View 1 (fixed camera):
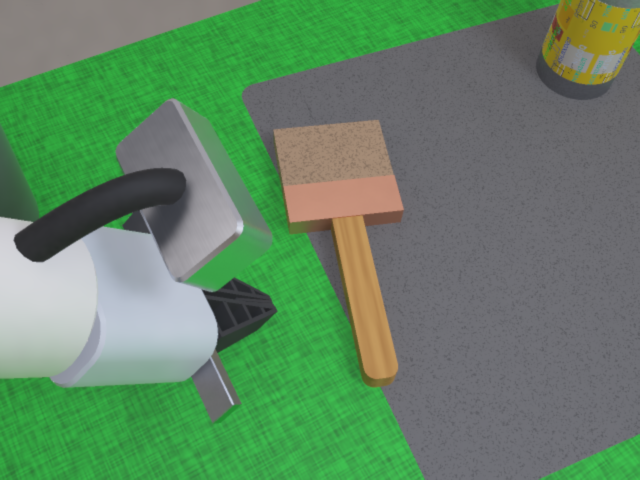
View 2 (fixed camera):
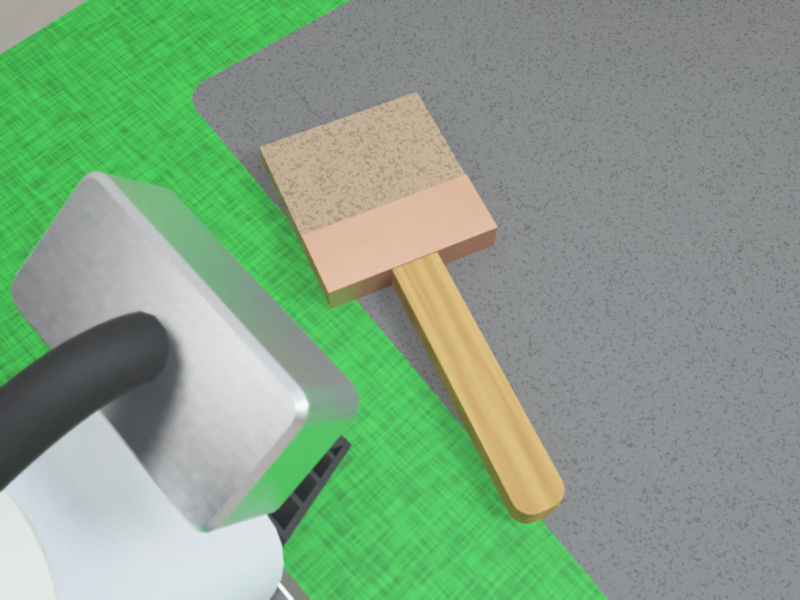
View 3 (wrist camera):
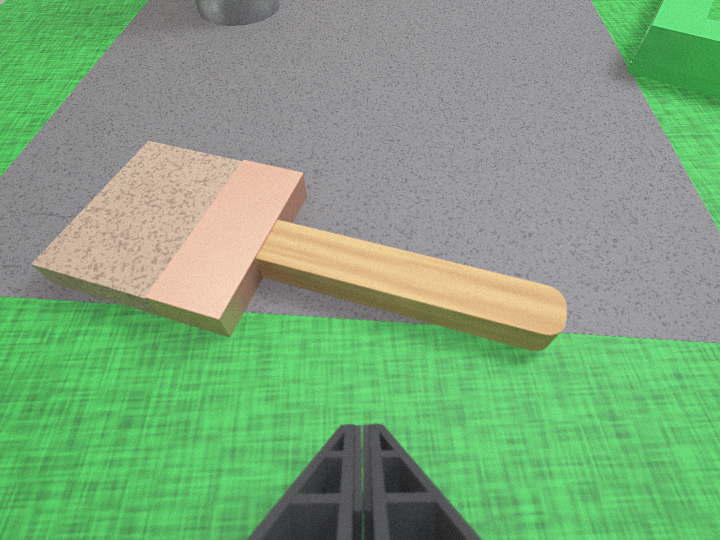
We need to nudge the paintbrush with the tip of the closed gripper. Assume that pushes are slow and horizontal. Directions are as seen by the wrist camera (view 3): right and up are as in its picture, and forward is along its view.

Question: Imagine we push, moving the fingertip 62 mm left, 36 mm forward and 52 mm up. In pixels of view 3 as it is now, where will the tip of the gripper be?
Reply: (184, 260)

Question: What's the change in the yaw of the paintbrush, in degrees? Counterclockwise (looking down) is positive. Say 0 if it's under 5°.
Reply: -18

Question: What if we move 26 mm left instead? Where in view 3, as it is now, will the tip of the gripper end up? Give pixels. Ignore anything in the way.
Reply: (263, 454)
